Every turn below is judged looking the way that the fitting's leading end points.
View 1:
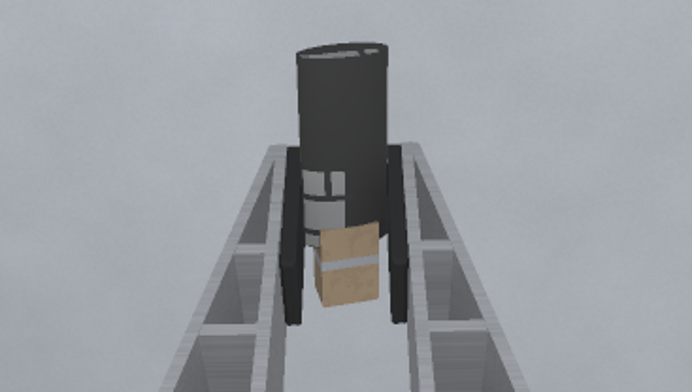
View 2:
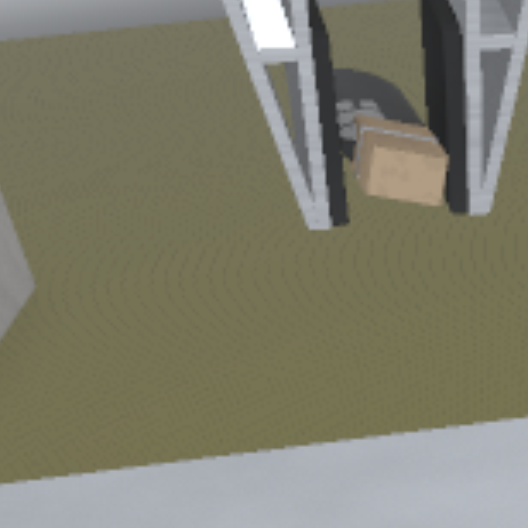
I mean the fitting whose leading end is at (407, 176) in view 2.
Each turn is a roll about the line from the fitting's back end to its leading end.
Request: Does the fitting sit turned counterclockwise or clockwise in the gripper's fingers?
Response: Counterclockwise

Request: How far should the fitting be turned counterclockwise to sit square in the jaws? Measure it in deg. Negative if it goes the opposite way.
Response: -14
